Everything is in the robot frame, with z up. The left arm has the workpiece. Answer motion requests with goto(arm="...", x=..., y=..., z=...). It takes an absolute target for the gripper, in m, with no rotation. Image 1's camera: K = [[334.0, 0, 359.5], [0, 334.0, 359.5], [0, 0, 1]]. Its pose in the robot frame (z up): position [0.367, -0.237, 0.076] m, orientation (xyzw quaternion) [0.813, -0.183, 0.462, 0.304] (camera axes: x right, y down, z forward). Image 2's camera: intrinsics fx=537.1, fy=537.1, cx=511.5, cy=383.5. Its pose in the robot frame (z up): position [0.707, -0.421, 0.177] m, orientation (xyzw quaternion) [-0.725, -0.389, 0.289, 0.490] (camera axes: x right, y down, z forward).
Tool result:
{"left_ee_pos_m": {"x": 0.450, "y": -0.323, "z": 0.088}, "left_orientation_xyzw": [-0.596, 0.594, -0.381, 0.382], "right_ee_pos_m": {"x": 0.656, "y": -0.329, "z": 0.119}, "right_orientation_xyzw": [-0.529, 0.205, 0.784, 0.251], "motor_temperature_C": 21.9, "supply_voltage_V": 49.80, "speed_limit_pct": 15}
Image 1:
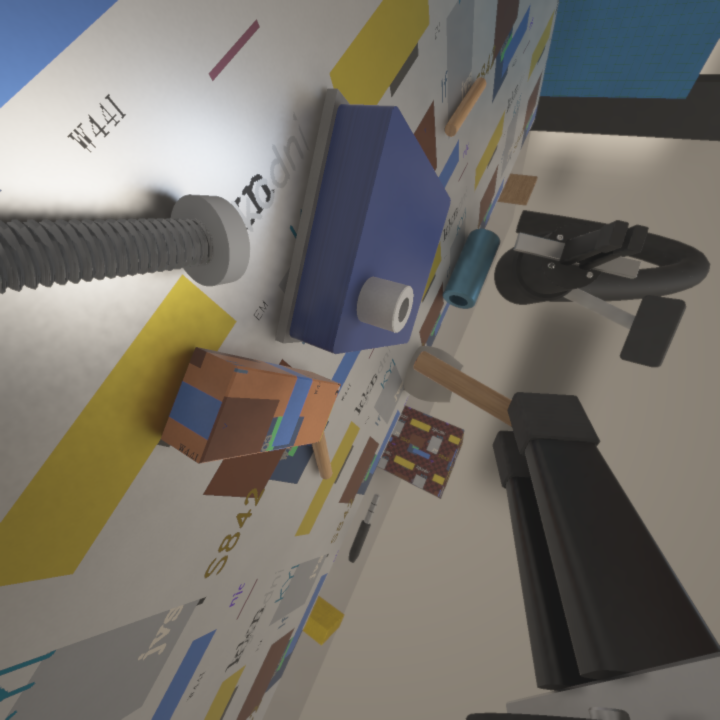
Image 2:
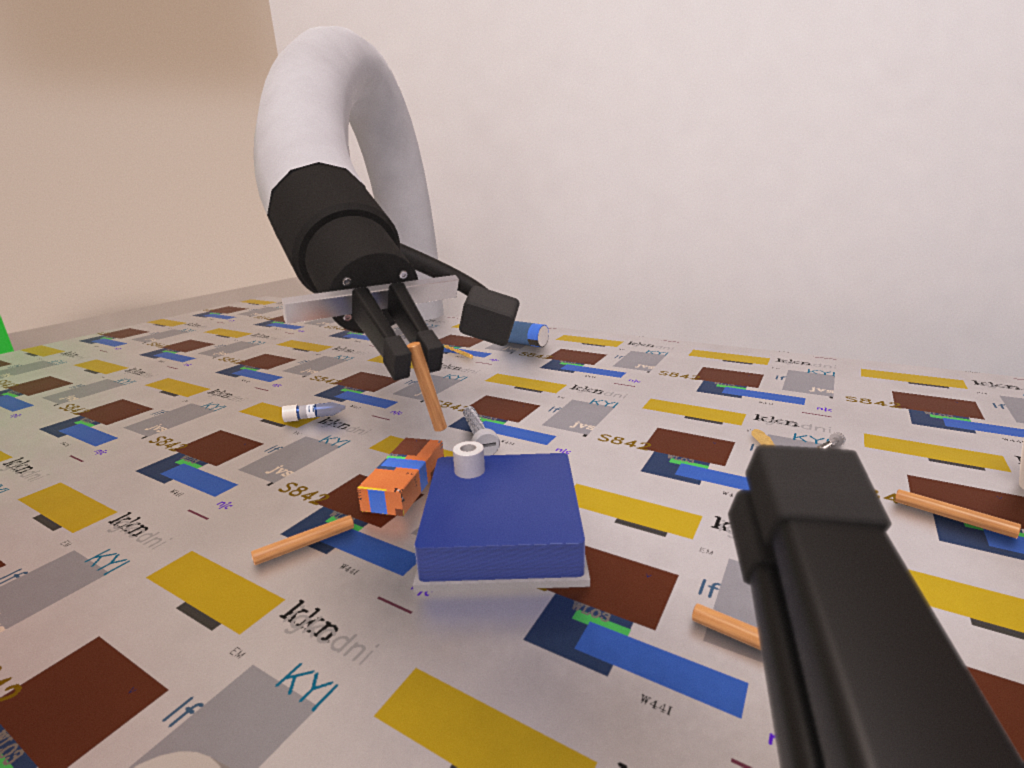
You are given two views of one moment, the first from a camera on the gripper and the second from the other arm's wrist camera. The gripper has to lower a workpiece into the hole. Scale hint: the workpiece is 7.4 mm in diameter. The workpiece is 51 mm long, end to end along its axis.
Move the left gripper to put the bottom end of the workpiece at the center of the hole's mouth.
goto(arm="left", x=0.460, y=-0.312, z=0.077)

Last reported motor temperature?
21.9 C
